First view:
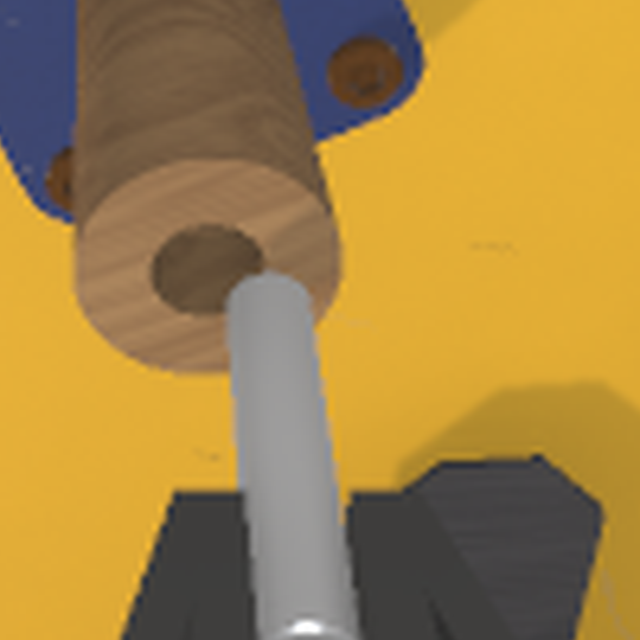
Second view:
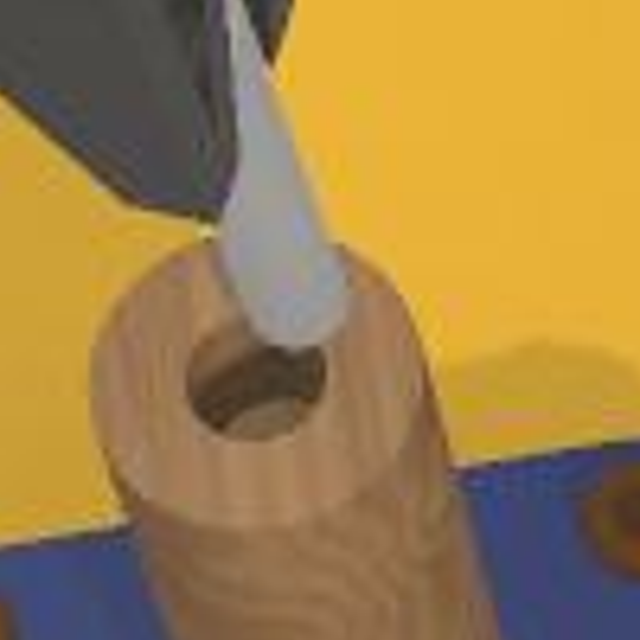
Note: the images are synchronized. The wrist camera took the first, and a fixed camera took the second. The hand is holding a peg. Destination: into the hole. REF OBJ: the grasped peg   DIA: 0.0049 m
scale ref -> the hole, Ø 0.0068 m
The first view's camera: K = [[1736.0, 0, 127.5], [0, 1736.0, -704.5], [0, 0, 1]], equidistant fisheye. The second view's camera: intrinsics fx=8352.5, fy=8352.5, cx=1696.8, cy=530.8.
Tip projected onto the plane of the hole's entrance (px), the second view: (304, 320)
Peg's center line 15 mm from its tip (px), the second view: (247, 168)
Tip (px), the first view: (268, 304)
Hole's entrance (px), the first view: (208, 271)
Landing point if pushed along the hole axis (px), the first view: (265, 288)
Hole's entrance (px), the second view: (255, 377)
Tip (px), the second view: (299, 303)
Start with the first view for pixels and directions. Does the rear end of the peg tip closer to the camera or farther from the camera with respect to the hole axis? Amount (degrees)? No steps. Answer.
Closer, 1°
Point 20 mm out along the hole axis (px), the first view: (232, 478)
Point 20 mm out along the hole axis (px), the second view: (196, 186)
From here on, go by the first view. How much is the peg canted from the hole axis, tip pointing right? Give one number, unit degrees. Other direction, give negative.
+2
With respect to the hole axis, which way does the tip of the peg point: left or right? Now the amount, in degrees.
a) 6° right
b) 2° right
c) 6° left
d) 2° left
b
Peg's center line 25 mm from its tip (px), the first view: (297, 576)
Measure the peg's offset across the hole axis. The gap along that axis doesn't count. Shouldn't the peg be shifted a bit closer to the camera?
Yes
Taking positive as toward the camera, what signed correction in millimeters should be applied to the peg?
+2 mm
